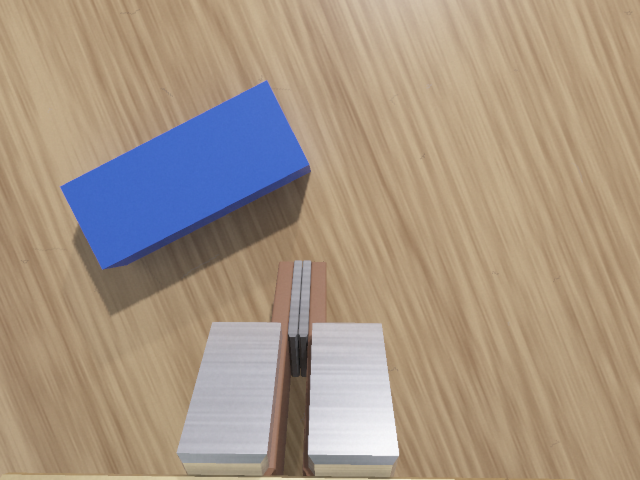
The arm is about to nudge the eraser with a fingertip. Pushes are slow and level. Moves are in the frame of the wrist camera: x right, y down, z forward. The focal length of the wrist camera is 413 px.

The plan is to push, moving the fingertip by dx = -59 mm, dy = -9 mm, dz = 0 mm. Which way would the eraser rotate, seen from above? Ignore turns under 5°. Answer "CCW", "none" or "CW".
CW

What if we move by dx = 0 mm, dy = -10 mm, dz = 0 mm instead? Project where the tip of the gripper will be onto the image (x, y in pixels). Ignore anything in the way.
(303, 245)

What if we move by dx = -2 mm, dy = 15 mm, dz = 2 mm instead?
(296, 335)
